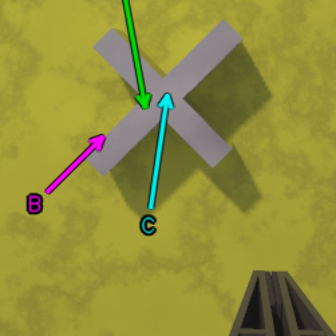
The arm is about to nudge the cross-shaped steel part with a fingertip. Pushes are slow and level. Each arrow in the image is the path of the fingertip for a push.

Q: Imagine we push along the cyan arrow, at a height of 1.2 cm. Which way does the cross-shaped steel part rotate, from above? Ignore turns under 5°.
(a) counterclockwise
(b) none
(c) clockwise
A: b

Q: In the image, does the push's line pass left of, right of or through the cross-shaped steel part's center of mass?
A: Through it

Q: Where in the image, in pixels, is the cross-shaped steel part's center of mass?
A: (166, 96)

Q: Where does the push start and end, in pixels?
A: From (150, 207) to (167, 95)
